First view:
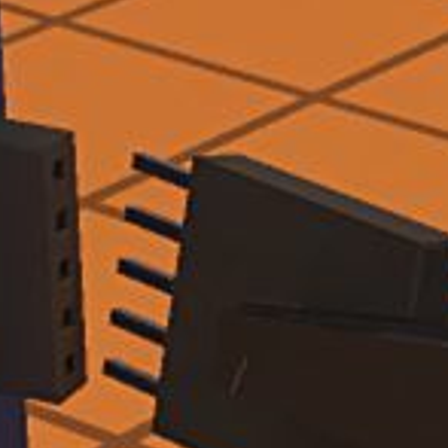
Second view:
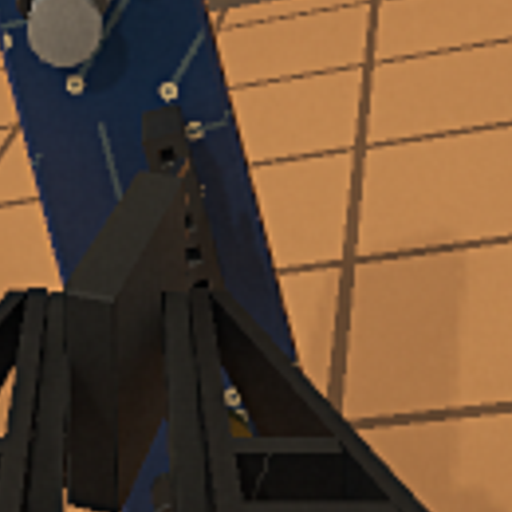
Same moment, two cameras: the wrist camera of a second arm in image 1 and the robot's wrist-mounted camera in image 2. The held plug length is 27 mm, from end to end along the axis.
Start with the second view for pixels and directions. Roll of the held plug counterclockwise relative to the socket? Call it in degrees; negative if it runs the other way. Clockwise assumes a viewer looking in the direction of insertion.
-15
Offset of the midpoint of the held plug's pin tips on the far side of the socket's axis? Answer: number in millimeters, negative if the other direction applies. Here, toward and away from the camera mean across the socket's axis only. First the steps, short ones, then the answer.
The second view: tip at (183,230), socket at (185,222)
The first view: tip at (122,264), socket at (66,271)
Let g be the gap along the axis, d the offset away from the second view's camera, and s the offset to the right in the second view
s ≈ -0.2 mm
In the second view it looks 0.7 mm out along the axis: 0.41 g + 0.91 d = 0.7
In the first view it looks 3.7 mm out along the axis: 0.89 g + 0.14 d + 0.44 s = 3.7
Solving: g = 4.5 mm, d = -1.2 mm
Final answer: -1.2
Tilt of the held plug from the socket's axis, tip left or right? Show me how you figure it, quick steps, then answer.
Tip at (183,230)
20 mm back along its center line: (119,350)
If it were straight, that would be at (195,338)
The difference has a component of 77.2 px left
At about 11.8 px/mm, that's 77.2 / 11.8 = 6.5 mm
Its back end leans asin(6.5 / 20) = 19° that way, so its tip points right
Final answer: right
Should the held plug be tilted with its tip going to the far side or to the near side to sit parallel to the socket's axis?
far side
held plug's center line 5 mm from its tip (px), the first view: (173,286)
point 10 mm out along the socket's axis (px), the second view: (190,270)
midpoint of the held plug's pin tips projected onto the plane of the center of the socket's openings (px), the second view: (181,210)
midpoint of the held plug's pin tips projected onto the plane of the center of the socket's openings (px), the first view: (64,253)
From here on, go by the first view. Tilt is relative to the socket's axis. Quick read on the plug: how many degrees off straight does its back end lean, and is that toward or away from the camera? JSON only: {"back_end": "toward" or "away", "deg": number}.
{"back_end": "toward", "deg": 18}
